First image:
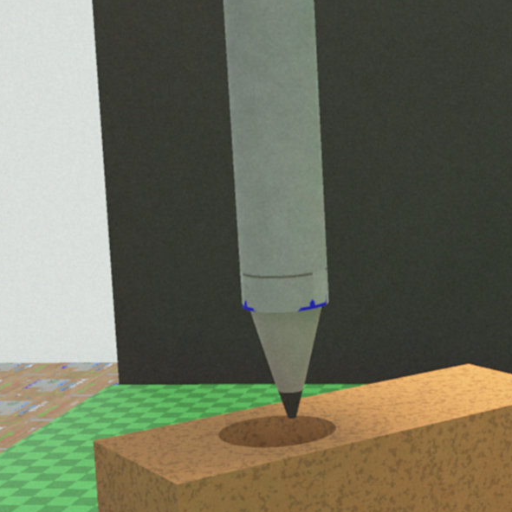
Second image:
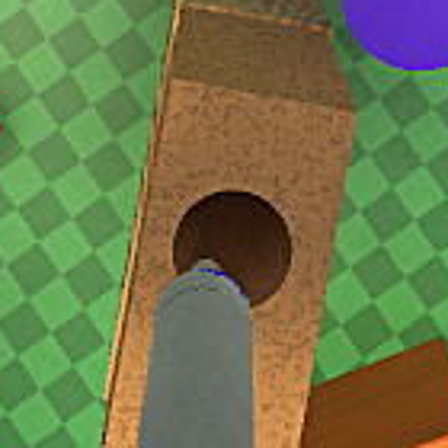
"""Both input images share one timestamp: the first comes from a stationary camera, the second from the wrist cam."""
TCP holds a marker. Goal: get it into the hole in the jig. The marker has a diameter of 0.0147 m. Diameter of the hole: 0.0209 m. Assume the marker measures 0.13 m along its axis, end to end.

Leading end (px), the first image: (292,417)
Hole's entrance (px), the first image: (277,430)
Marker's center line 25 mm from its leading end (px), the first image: (284,277)
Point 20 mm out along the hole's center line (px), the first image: (271,320)
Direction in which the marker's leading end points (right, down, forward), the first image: [0.03, 0.98, 0.18]
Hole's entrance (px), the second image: (232,251)
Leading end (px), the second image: (207,258)
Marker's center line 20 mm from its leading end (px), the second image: (203,317)
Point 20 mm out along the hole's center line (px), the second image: (234,311)
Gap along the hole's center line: 3.1 mm
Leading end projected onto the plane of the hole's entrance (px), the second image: (207,249)
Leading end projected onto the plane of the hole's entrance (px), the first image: (292,434)

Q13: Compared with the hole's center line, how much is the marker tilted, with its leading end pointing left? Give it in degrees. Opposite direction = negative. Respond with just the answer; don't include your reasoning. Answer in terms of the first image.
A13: 0

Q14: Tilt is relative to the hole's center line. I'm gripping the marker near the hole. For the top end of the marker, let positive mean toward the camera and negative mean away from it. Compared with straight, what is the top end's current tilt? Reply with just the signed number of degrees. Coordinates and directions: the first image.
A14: 2

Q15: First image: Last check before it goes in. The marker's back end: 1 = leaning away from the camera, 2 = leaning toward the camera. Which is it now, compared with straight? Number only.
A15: 2

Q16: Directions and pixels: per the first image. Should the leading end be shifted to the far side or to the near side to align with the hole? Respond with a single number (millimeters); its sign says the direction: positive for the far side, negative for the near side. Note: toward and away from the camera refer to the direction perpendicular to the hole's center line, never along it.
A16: 3.4

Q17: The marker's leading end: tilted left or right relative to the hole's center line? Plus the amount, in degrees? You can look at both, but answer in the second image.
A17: 1° right

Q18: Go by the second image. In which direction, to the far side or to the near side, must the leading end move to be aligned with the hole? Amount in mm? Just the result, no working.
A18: 0.3 mm to the far side
